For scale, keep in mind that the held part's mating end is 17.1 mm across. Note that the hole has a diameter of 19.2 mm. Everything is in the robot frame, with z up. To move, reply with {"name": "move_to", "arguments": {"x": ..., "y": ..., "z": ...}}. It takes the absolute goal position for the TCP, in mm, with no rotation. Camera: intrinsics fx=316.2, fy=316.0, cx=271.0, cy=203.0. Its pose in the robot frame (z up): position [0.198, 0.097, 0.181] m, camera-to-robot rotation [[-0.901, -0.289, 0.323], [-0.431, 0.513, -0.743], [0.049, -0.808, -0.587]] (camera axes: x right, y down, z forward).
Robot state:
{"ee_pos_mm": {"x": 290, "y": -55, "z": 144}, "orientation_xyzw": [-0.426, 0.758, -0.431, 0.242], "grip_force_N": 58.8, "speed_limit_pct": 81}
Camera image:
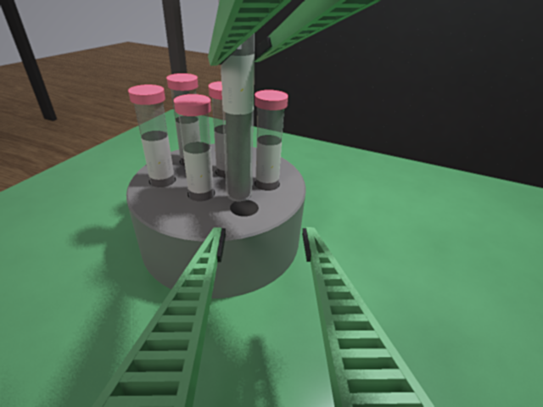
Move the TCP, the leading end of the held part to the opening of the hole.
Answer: {"name": "move_to", "arguments": {"x": 284, "y": -51, "z": 138}}
